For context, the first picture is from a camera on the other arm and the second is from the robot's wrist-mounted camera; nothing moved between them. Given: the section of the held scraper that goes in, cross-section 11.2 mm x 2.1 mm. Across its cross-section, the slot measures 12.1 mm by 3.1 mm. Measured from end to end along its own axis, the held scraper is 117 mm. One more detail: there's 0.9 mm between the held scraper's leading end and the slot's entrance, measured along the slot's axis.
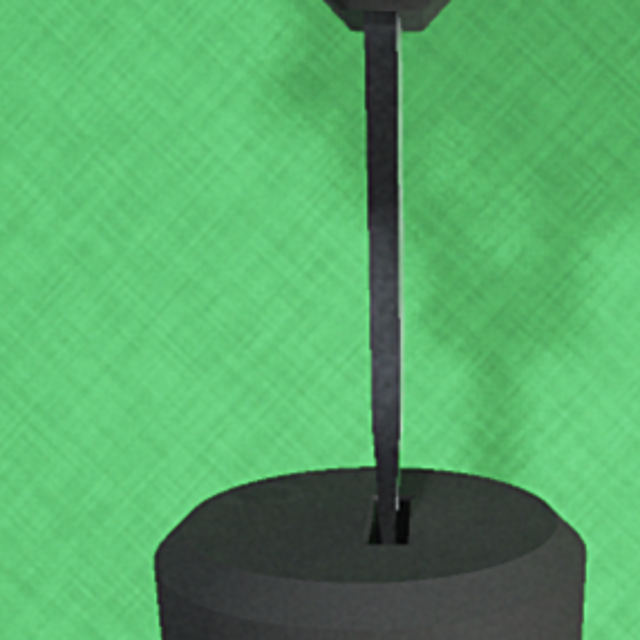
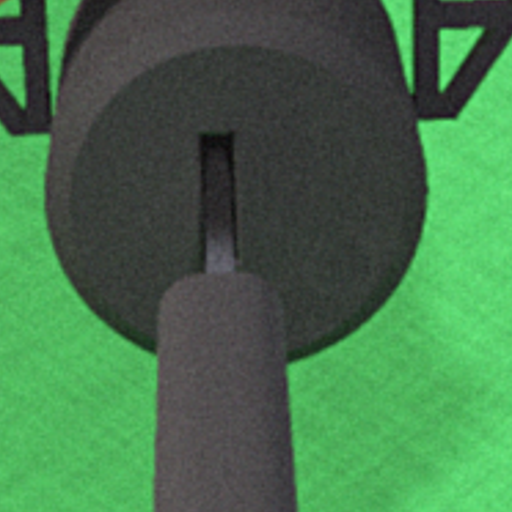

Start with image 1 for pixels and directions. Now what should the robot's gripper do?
It's lined up and straight, so push it straight in.
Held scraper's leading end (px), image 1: (390,507)
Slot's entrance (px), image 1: (390,518)
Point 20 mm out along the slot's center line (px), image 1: (386,259)
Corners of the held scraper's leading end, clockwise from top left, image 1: (385,488), (398,488), (394,527), (380,527)
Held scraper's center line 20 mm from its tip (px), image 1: (386,246)
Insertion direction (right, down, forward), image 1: [0.00, 0.93, 0.36]
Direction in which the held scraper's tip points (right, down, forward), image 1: [0.00, 0.93, 0.36]
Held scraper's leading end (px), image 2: (219,203)
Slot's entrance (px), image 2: (218,199)
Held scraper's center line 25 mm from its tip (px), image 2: (221,315)
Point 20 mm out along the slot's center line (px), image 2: (221,286)
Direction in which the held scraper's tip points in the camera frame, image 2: [0.00, -0.49, 0.87]
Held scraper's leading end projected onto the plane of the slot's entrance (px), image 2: (219,199)
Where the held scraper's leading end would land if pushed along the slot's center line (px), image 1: (390,518)
